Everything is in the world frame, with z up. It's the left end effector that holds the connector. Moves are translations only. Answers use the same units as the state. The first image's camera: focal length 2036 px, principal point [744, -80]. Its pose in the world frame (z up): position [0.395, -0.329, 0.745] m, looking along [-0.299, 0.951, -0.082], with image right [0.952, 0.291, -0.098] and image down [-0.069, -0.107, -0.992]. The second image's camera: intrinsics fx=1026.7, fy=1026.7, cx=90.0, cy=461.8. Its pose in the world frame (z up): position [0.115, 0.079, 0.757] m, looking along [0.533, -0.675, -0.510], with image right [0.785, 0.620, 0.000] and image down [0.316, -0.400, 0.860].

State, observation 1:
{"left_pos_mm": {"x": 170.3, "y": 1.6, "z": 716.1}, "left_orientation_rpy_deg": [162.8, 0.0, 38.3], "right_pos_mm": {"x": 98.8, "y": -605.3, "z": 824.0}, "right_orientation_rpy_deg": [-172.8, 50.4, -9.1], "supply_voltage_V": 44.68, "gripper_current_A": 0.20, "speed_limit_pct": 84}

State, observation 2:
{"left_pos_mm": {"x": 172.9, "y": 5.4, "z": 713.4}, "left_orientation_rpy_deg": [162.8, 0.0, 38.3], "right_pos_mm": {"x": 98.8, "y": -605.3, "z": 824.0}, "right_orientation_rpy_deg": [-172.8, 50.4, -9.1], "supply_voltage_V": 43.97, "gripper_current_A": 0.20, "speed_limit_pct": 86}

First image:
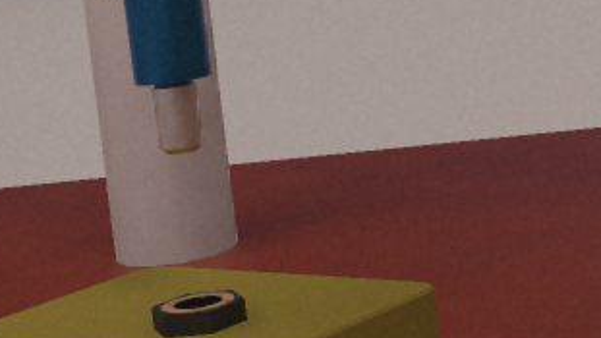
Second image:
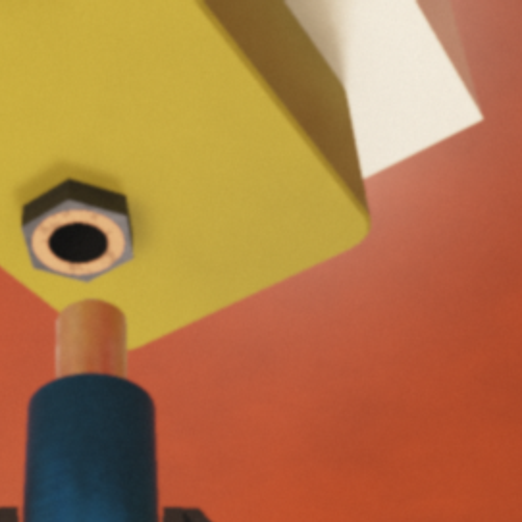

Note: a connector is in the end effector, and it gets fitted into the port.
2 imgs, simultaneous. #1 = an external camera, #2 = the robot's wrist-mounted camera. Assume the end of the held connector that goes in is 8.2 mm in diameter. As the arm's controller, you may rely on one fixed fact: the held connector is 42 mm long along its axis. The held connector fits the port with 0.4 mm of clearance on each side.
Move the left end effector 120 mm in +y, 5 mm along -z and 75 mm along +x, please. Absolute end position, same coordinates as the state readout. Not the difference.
{"x": 247.9, "y": 125.4, "z": 708.4}
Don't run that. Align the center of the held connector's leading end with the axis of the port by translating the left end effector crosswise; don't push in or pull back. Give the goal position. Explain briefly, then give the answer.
Now at {"x": 172.9, "y": 5.4, "z": 713.4}
Move by {"x": 8.2, "y": -13.5, "z": 0.0}
x: 172.9 + 8.2 = 181.1
y: 5.4 - 13.5 = -8.1
z: 713.4 + 0.0 = 713.4
So: {"x": 181.1, "y": -8.1, "z": 713.4}
